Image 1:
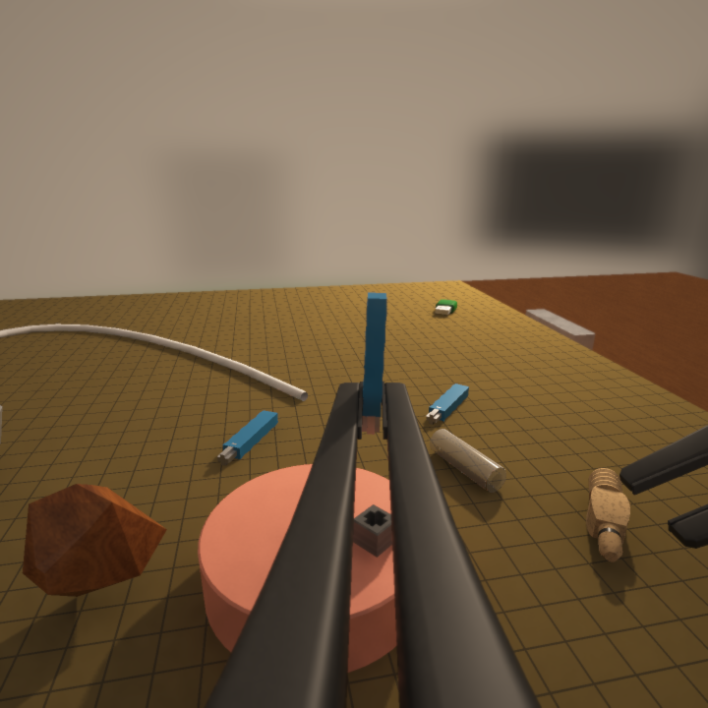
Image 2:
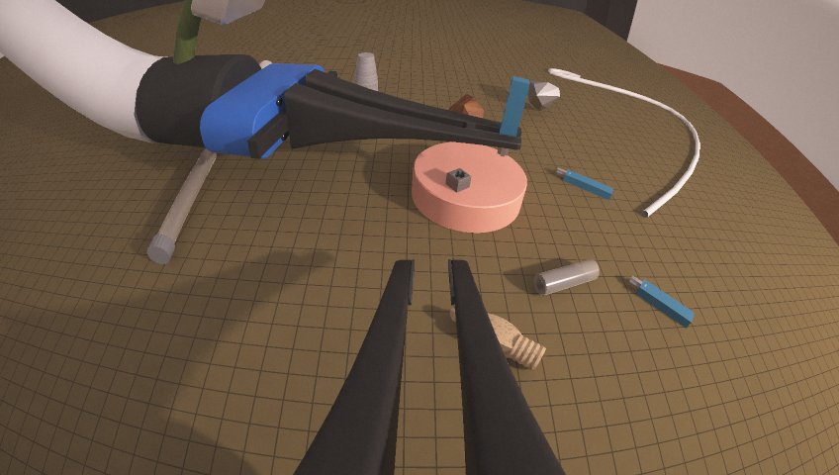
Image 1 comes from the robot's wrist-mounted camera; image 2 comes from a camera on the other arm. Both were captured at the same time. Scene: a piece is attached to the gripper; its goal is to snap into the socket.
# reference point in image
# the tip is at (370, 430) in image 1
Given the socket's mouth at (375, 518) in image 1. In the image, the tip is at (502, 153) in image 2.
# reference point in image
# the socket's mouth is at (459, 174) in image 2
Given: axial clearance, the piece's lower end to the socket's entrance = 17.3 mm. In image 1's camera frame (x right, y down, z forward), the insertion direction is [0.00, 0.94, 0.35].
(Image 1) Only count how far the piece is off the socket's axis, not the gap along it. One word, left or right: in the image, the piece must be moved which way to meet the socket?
right

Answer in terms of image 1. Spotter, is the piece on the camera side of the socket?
No

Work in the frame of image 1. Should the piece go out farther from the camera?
No

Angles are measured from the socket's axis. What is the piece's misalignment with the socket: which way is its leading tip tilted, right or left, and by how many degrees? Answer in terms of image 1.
Left, 2 degrees

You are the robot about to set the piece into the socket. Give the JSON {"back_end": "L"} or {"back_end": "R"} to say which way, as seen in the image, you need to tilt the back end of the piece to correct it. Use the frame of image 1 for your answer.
{"back_end": "L"}

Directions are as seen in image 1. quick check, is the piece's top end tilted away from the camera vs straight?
yes

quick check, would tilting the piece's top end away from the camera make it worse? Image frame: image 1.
yes

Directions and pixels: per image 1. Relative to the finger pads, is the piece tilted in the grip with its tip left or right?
left
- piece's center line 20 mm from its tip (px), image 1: (373, 371)
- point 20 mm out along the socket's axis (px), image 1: (376, 459)
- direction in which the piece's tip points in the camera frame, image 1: [-0.03, 0.95, 0.32]
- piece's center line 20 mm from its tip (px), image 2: (510, 121)
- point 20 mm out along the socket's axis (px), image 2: (464, 143)
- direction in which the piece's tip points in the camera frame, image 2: [-0.09, 0.69, 0.72]
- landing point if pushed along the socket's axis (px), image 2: (496, 179)
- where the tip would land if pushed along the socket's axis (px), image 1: (369, 476)
